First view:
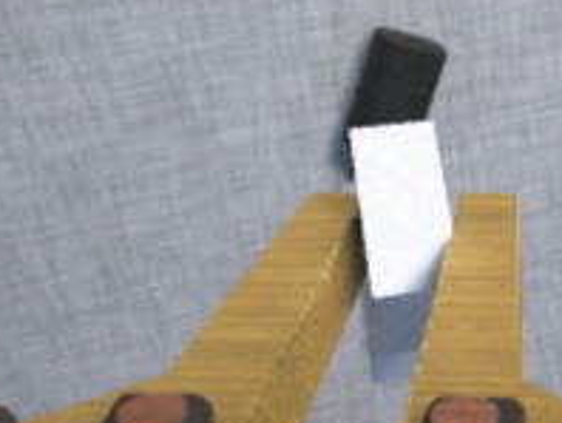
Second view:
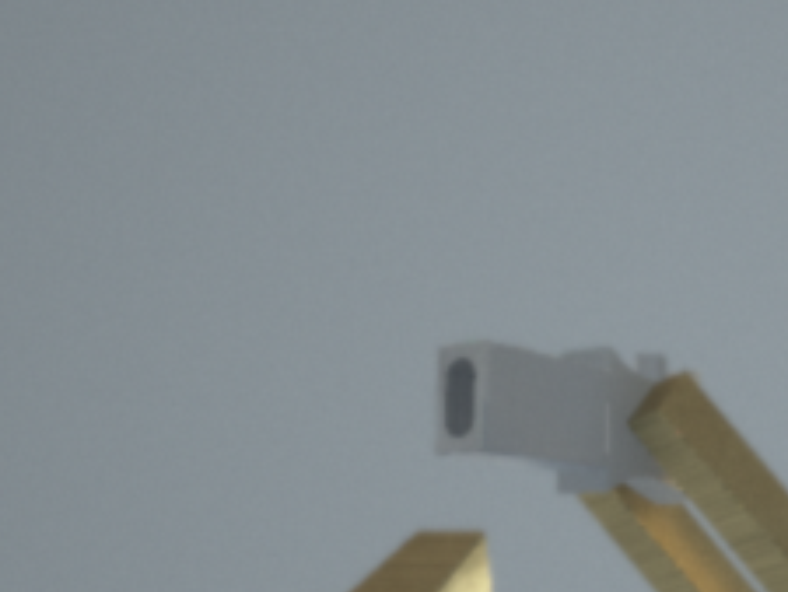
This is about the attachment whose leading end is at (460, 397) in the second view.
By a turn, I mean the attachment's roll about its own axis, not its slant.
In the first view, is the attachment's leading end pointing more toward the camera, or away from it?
away

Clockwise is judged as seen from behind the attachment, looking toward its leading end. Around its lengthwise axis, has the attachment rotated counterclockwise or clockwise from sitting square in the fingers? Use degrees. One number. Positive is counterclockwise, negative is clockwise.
12

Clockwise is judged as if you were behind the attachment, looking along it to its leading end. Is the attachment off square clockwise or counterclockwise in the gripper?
counterclockwise
